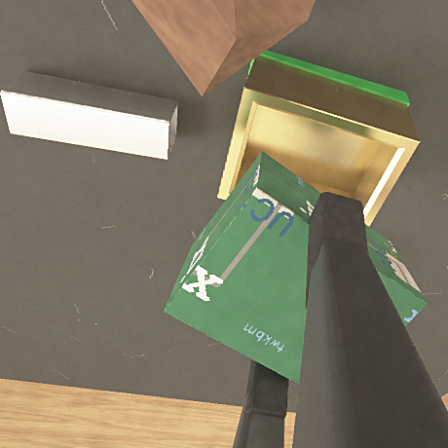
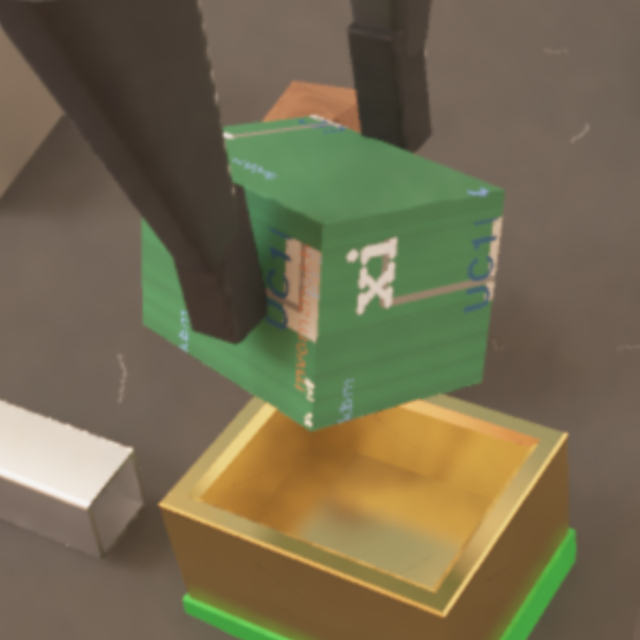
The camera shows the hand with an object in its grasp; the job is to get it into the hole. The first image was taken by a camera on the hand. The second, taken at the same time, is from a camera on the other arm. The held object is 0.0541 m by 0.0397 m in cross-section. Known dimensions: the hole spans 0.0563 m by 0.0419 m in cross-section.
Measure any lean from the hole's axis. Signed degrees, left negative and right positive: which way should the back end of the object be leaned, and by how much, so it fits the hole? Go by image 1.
-5.1°
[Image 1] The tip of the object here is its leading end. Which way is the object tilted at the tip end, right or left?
Left
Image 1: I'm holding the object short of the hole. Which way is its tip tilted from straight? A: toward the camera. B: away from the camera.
B
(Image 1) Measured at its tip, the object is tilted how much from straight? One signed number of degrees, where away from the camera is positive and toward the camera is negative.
+20.2°
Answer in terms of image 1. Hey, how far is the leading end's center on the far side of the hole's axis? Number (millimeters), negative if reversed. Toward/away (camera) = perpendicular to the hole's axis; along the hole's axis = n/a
4.5
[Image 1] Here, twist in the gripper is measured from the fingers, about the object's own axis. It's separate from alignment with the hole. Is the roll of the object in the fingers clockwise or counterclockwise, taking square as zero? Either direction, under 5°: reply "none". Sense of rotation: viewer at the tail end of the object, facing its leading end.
clockwise
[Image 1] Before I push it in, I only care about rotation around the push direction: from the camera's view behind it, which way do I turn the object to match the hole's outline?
Counterclockwise
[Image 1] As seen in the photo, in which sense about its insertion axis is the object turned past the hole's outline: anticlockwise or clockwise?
clockwise
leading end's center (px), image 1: [293, 242]
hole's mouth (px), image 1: [312, 172]
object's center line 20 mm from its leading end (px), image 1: [296, 273]
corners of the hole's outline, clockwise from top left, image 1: [256, 106], [399, 150], [357, 224], [233, 191]
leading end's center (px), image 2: [308, 353]
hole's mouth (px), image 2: [362, 467]
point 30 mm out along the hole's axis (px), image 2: [344, 360]
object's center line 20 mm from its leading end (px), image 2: [313, 252]
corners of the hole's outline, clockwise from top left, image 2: [304, 369], [529, 442], [431, 583], [197, 493]
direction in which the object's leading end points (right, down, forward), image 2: [-0.07, 0.87, 0.50]
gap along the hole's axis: 35.0 mm
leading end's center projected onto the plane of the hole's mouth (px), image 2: [332, 480]
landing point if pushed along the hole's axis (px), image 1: [298, 180]
